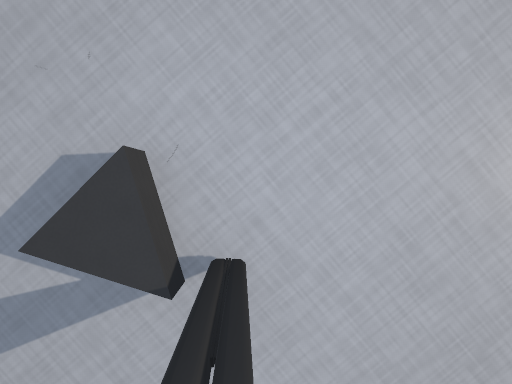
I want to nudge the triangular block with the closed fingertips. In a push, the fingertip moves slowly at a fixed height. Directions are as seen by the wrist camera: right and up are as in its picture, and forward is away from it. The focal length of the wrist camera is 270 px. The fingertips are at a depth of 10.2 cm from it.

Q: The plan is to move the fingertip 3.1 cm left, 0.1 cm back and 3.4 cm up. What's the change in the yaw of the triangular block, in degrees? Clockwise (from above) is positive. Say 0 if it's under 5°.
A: -15
